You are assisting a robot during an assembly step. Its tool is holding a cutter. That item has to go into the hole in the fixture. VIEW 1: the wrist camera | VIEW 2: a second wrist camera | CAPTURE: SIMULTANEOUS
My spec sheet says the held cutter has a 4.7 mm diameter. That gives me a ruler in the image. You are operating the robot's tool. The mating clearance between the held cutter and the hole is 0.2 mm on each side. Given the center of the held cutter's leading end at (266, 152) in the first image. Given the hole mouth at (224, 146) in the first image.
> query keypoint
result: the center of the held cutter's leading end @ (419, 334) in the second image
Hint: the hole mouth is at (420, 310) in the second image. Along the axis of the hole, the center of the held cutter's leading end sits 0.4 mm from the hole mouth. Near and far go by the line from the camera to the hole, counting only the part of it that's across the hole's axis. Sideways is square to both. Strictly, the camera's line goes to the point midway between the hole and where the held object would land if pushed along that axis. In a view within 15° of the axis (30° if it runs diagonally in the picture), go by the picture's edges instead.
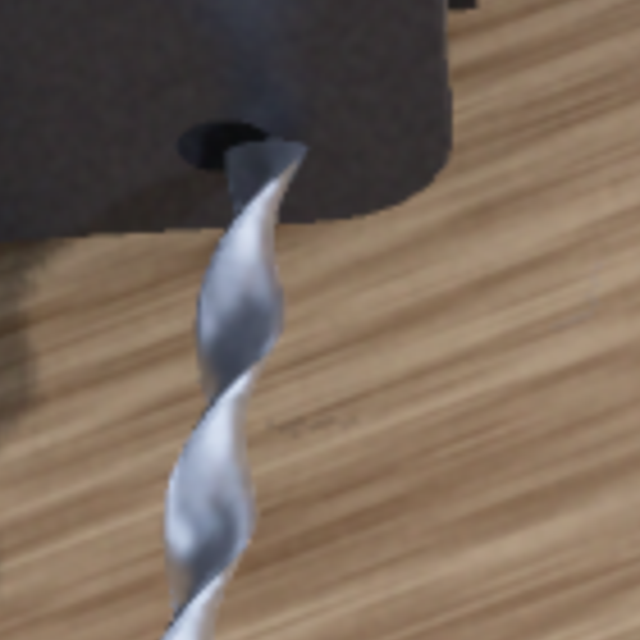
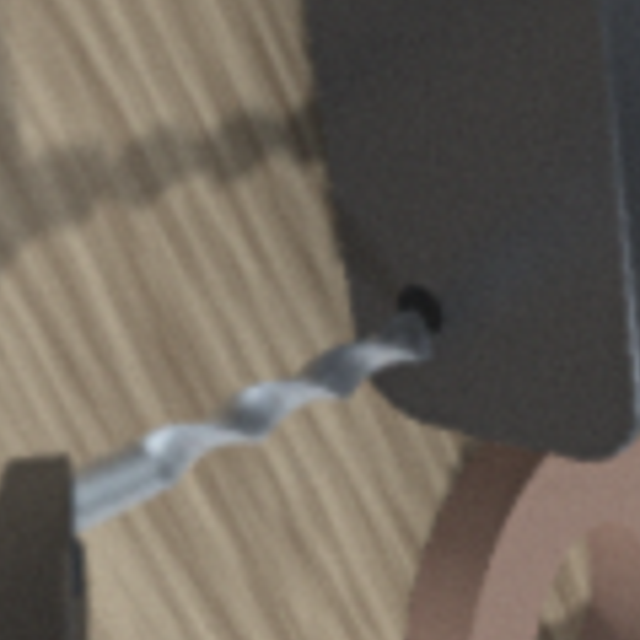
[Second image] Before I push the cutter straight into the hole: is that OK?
Not yet. Tilt the cutter's rear end 4.9° toward the bottom of the picture and 6.6° away from the viewer, pivoting on its leading end. Shift the cutter 2 mm toward the top of the picture and 1 mm toward the viewer. Then slide it straight in.
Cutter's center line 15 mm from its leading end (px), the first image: (228, 397)
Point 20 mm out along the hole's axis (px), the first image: (227, 486)
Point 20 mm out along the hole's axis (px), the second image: (278, 403)
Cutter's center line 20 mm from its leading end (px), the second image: (282, 400)
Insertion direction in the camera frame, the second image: [0.67, -0.35, 0.65]
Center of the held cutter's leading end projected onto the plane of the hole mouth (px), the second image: (422, 332)
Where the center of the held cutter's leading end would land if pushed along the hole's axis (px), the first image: (266, 145)
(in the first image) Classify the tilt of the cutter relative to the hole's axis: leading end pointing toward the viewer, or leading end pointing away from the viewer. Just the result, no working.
Away
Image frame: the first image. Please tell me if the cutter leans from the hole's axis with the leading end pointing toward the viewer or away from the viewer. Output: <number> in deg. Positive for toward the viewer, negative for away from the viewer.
-1.8
